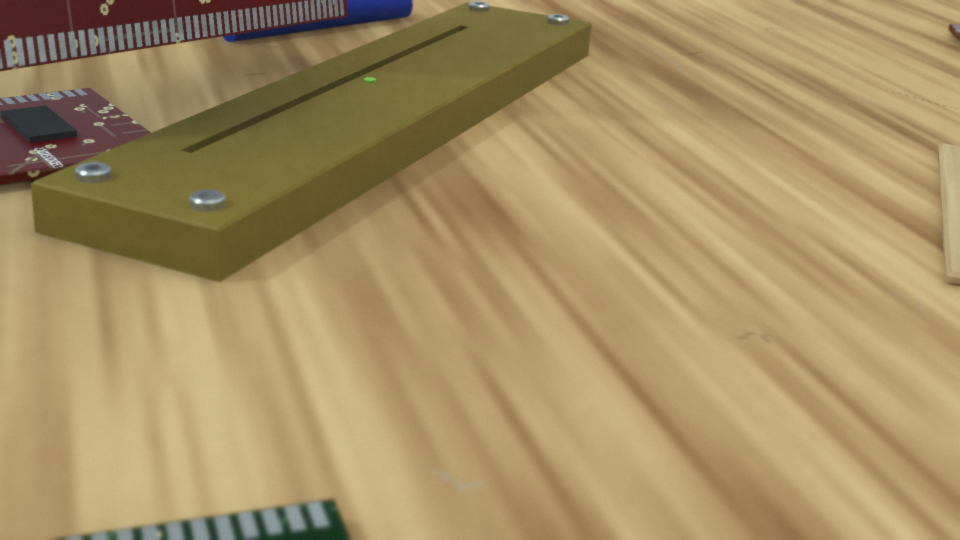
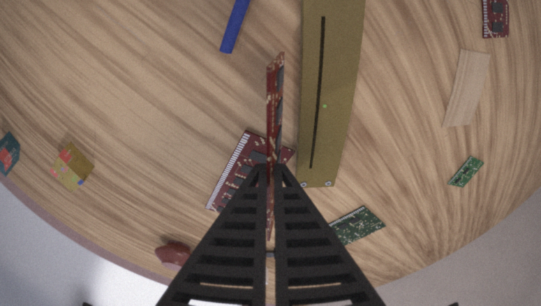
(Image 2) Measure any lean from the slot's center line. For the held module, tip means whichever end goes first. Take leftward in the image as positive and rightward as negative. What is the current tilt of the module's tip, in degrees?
-8°
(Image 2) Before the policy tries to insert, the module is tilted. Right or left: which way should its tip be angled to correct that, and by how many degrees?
Left, 8 degrees
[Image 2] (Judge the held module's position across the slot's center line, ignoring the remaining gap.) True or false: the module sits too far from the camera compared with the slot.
True
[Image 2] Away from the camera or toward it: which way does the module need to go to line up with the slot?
toward
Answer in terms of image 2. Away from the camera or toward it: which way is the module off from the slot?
away
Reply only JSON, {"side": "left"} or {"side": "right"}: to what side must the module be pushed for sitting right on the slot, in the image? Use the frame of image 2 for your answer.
{"side": "right"}
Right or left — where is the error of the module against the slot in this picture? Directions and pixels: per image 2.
Left
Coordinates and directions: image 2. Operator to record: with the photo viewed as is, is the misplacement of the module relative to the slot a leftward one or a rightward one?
Leftward
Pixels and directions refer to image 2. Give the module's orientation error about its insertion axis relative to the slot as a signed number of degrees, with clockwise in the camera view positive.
2°
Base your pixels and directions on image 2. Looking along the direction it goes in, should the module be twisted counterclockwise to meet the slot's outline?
Yes.
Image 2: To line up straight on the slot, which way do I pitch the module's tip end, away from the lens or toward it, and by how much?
Toward the lens, 8°
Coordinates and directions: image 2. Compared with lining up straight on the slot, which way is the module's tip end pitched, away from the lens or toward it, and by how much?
Away from the lens, 8°
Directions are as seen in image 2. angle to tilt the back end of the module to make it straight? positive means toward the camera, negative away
-8°
